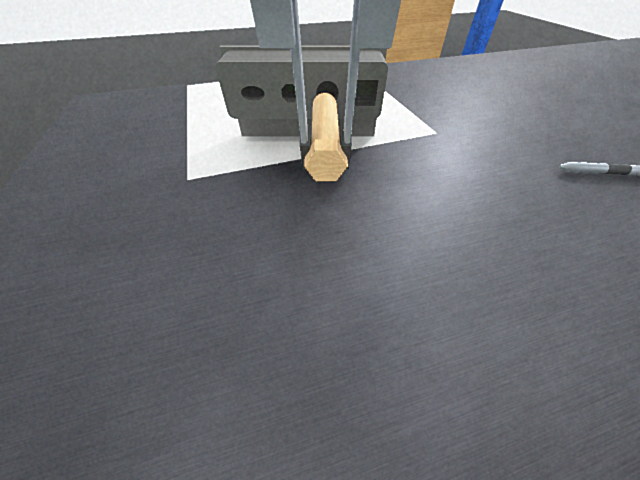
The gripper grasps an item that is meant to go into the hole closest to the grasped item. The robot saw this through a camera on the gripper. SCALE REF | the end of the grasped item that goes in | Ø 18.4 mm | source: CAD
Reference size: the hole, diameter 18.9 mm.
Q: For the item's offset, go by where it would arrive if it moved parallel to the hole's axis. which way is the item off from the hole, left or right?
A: left
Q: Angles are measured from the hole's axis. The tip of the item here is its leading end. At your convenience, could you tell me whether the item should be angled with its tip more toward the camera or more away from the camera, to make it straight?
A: Away
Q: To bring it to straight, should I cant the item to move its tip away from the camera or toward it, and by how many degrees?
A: Tip away from the camera, 2°
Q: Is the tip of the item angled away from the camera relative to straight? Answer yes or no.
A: no
